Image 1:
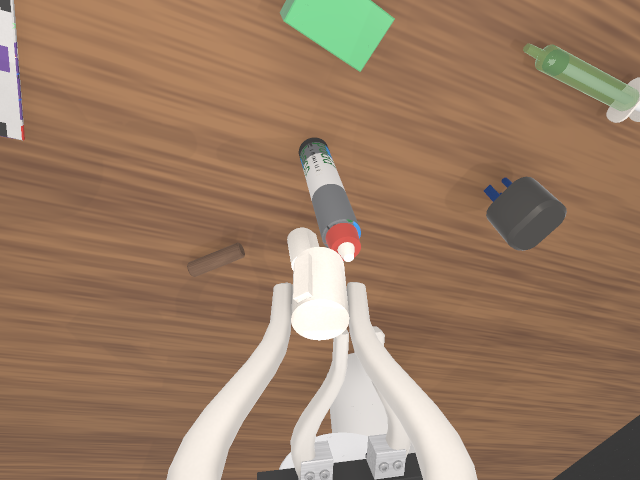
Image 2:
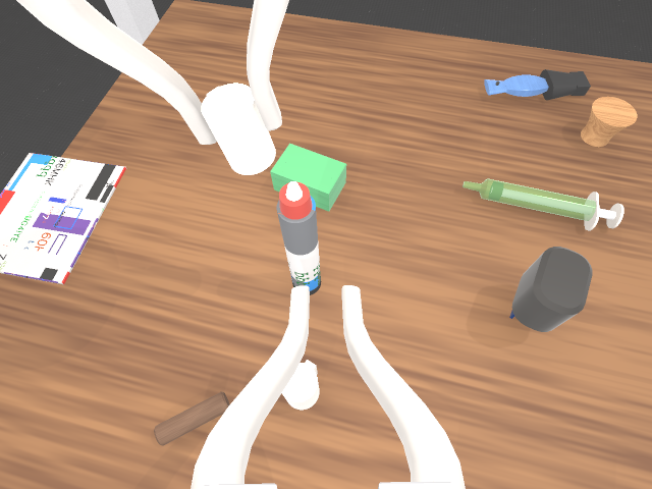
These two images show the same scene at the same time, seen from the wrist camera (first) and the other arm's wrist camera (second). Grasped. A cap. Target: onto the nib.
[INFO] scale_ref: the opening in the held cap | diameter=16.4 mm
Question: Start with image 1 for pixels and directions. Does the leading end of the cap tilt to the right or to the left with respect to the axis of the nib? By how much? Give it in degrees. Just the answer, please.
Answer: right, 7.4 degrees
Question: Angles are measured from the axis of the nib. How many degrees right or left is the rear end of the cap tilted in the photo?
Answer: 7.4° left.
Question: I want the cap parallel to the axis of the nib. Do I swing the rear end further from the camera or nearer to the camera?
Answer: further
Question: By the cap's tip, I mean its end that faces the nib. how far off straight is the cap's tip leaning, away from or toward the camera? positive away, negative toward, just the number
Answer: +3.8°
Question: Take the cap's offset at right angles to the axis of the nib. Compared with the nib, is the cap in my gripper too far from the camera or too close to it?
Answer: It's too close to the camera.
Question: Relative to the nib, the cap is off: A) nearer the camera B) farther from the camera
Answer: A
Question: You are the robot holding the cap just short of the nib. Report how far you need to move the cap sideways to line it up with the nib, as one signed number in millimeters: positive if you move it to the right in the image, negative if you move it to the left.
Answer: +12.7 mm
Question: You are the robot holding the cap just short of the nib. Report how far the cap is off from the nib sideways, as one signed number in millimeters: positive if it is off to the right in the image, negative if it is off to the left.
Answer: -12.7 mm
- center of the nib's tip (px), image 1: (348, 257)
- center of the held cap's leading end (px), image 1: (318, 266)
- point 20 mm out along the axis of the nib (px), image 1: (359, 290)
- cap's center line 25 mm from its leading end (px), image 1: (320, 313)
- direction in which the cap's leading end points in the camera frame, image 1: [-0.02, -0.58, 0.81]
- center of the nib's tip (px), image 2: (293, 185)
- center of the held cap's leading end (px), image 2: (252, 156)
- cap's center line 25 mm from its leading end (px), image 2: (231, 109)
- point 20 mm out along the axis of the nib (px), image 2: (288, 154)
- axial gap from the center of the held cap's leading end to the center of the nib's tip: 12.1 mm
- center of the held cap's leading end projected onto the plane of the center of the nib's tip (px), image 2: (257, 175)
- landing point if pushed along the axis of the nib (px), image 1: (314, 247)
